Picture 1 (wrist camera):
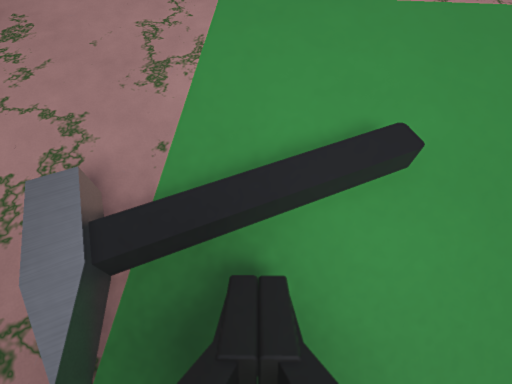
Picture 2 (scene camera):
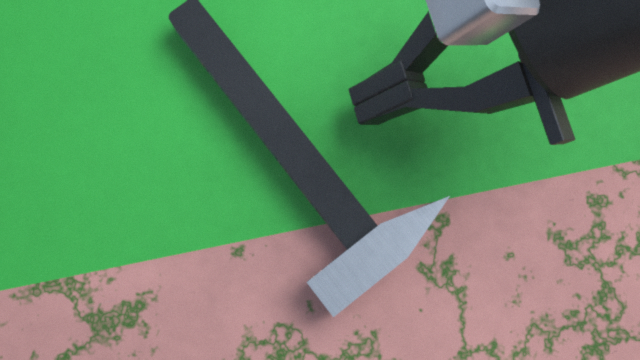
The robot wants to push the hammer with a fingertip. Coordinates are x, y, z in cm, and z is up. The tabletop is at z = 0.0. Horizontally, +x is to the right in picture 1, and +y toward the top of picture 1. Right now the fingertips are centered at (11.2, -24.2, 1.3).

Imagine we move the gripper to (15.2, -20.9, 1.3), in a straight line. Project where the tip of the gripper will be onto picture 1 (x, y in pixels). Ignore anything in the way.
(353, 217)

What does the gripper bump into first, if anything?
Nothing

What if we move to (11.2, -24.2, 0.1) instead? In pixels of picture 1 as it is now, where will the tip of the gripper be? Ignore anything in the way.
(257, 304)
